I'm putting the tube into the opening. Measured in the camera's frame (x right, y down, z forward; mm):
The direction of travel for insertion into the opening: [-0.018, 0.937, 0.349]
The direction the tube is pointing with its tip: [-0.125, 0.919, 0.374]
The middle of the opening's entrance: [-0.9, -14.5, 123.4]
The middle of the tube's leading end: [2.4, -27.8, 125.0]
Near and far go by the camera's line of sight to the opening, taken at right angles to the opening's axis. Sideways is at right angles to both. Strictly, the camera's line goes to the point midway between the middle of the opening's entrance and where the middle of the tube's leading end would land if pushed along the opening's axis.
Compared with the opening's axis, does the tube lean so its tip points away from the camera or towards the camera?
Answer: Away
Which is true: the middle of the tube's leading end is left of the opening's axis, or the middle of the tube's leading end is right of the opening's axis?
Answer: Right
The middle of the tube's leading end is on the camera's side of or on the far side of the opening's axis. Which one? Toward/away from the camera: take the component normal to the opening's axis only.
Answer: Far side
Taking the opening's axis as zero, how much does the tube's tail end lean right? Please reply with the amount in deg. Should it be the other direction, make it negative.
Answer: 6
